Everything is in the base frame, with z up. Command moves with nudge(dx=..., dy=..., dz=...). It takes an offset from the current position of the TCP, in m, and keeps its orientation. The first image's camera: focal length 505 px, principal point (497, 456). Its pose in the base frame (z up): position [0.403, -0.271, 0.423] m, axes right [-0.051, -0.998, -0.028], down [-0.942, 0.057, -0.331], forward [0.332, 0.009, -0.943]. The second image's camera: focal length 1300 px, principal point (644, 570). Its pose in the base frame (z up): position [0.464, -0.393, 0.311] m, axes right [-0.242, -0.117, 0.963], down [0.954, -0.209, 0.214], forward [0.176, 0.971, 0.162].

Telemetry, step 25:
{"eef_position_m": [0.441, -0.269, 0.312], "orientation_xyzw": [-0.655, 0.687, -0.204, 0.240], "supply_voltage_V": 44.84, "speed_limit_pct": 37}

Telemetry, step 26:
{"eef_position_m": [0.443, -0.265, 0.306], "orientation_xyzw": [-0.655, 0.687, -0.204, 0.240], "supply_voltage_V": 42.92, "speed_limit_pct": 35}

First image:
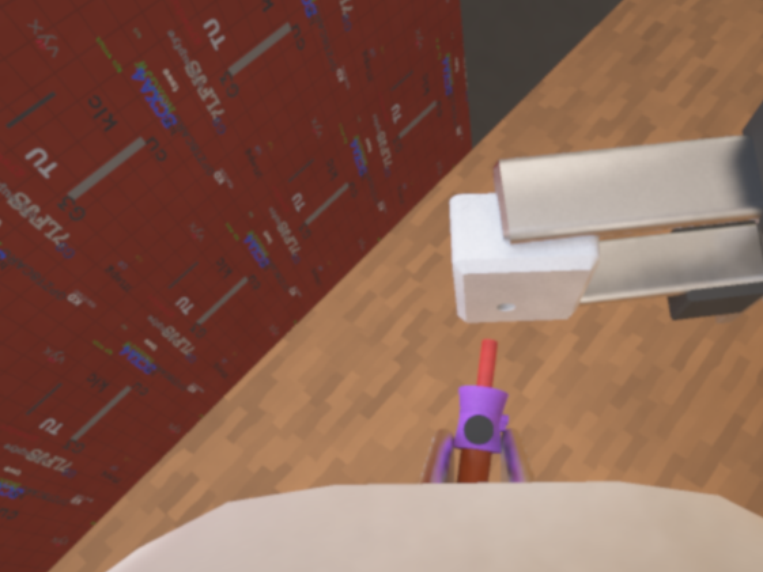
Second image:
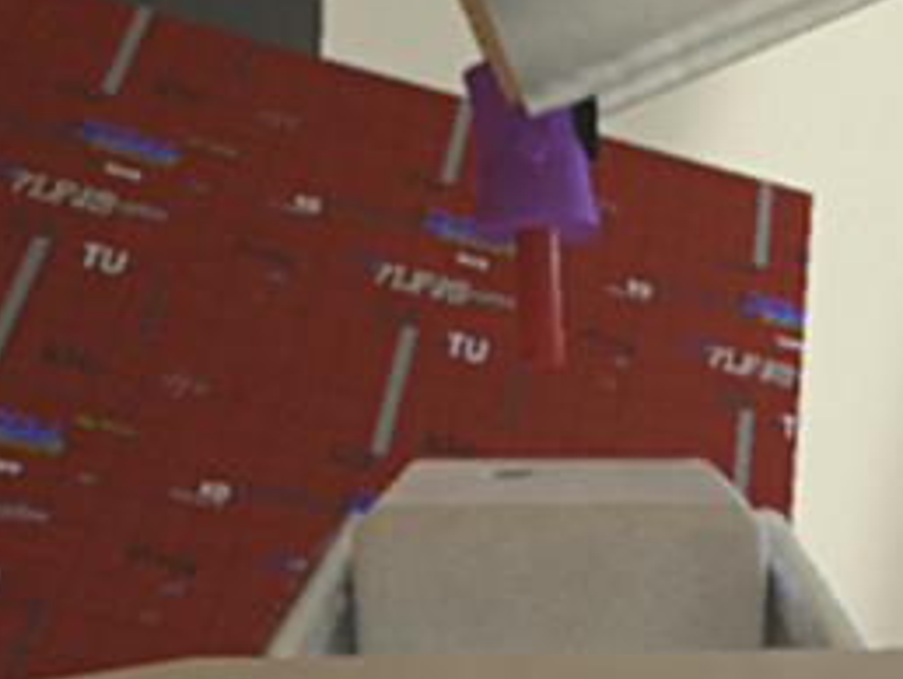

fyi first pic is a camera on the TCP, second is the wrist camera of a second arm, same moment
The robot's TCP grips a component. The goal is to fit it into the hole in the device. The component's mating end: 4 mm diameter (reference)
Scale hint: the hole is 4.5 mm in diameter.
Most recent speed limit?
35%

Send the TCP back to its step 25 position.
nudge(dx=-0.002, dy=-0.004, dz=0.006)

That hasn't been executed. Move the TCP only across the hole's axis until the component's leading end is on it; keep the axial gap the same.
nudge(dx=0.001, dy=-0.004, dz=-0.003)
